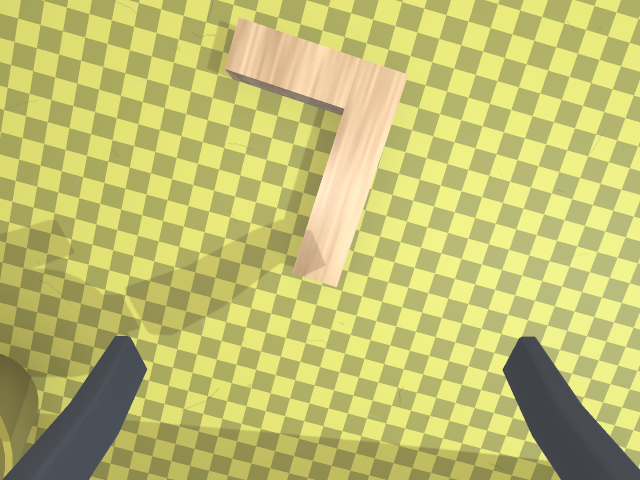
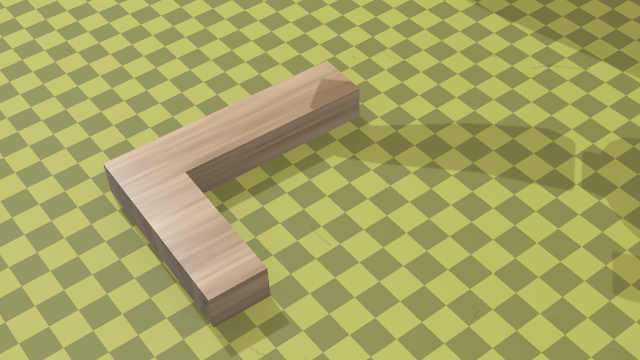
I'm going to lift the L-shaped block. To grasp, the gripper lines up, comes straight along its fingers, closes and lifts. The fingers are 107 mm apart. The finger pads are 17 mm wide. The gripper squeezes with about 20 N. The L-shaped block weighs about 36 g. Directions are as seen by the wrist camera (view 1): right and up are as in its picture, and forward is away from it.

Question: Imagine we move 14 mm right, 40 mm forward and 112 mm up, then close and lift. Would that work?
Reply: No.

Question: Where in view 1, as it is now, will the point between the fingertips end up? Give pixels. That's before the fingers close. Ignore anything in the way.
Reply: (358, 41)

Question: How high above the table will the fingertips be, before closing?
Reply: 37 mm

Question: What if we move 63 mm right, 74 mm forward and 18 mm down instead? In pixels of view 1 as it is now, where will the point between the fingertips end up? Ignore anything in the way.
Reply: (449, 343)

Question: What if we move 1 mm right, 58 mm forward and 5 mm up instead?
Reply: (324, 302)
